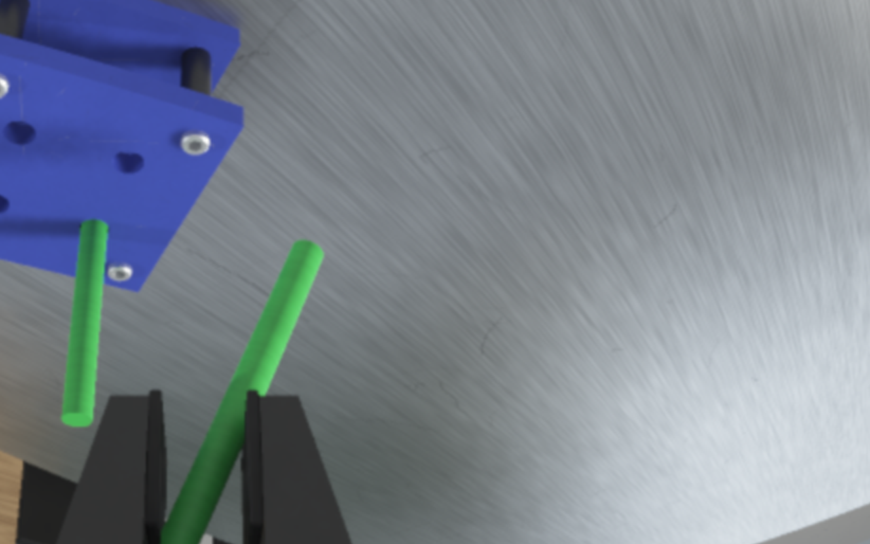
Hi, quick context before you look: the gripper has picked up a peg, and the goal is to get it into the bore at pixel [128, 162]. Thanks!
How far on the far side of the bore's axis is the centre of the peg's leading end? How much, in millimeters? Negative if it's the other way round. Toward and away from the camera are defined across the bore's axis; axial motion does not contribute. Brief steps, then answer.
Leading end at (307, 251), bore at (128, 162)
Gap along the axis ≈ 19.0 mm
Pushed straight in, it lands at (298, 153)
Its miss has a component of 7.3 px to the near side
Scale that way ≈ 4.54 px/mm
Offset = 7.3 / 4.54 = 1.6 mm
Answer: -1.6

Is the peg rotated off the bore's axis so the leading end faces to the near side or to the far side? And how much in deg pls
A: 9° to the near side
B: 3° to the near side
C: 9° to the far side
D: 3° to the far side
D

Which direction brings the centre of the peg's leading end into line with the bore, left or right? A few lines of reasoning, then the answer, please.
Leading end at (307, 251), bore at (128, 162)
Gap along the axis ≈ 19.0 mm
Pushed straight in, it lands at (298, 153)
Its miss has a component of 171.0 px right
Scale that way ≈ 6.53 px/mm
Offset = 171.0 / 6.53 = 26.2 mm
Answer: left

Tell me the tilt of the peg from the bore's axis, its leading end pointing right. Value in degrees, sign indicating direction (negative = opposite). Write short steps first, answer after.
Leading end at (307, 251)
30 mm back along its center line: (230, 427)
If it were straight, that would be at (323, 447)
The difference has a component of 93.1 px left
At about 8.28 px/mm, that's 93.1 / 8.28 = 11.2 mm
Its rear end leans asin(11.2 / 30) = 22° that way, so its leading end points right
Answer: 22

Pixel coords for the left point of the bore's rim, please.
(111, 162)
